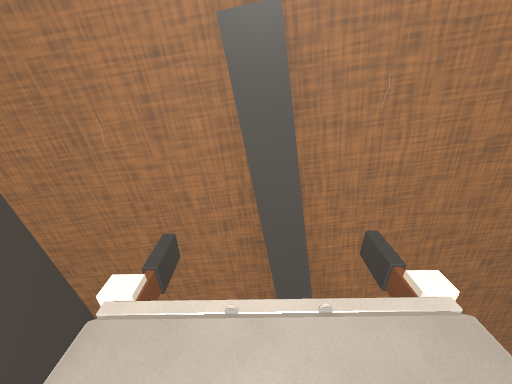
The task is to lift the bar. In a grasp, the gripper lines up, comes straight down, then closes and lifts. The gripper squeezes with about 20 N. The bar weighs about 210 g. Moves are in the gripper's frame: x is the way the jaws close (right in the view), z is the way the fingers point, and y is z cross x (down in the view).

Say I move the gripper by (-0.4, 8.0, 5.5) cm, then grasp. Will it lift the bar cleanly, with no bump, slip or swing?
Yes.

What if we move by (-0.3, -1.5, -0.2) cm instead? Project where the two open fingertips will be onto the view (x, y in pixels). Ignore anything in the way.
(166, 226) and (363, 223)

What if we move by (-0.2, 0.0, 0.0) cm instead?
(175, 245) and (358, 242)

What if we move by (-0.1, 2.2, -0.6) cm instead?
(180, 280) and (358, 277)

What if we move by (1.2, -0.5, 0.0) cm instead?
(197, 238) and (384, 235)

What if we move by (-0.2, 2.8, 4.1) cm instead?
(198, 239) and (330, 237)

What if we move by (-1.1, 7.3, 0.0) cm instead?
(180, 322) and (326, 320)

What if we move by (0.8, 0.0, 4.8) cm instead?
(207, 204) and (344, 202)

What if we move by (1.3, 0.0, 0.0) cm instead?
(199, 245) and (383, 242)
